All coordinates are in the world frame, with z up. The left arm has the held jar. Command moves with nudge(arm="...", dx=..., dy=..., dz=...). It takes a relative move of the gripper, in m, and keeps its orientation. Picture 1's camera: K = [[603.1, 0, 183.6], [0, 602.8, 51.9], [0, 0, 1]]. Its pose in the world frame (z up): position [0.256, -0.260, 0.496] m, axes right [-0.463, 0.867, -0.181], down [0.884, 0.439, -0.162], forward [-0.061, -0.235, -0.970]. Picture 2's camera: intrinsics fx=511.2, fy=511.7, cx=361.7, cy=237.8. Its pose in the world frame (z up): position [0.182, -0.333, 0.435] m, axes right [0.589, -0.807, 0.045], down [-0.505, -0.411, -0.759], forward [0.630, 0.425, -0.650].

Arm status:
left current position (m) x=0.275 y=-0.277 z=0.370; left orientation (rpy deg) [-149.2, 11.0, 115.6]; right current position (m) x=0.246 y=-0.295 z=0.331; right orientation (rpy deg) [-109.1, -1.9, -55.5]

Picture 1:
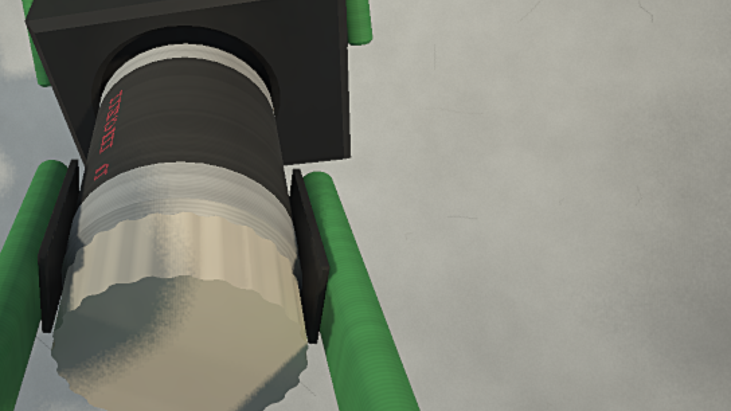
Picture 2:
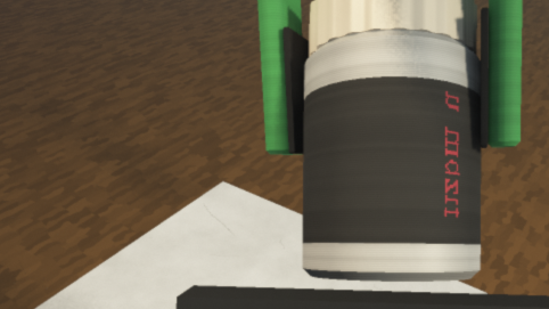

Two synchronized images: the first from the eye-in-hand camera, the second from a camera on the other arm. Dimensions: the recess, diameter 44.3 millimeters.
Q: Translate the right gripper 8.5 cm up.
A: nudge(arm="right", dx=0.000, dy=0.000, dz=0.085)
